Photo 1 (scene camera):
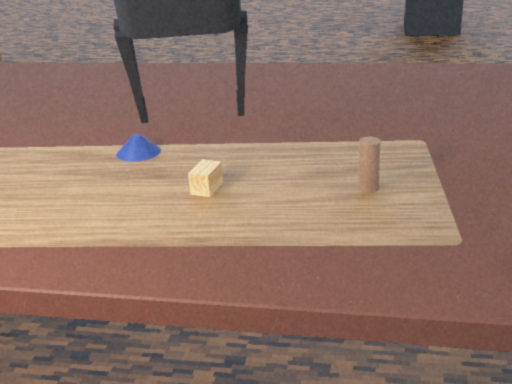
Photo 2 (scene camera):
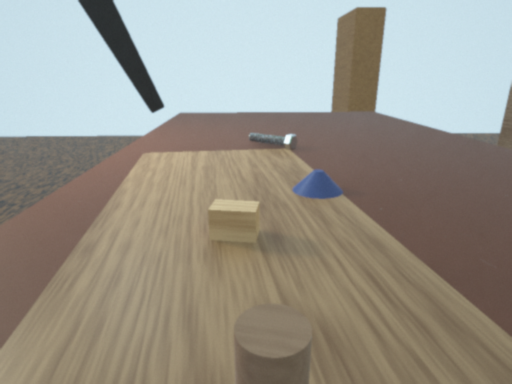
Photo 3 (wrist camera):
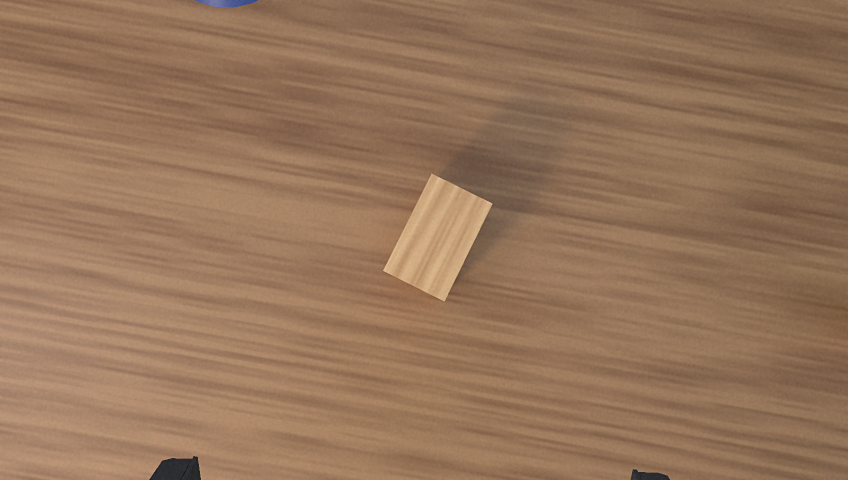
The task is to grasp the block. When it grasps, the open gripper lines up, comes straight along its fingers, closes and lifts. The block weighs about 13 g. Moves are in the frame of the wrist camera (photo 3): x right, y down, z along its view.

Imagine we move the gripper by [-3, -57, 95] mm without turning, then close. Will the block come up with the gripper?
Yes.
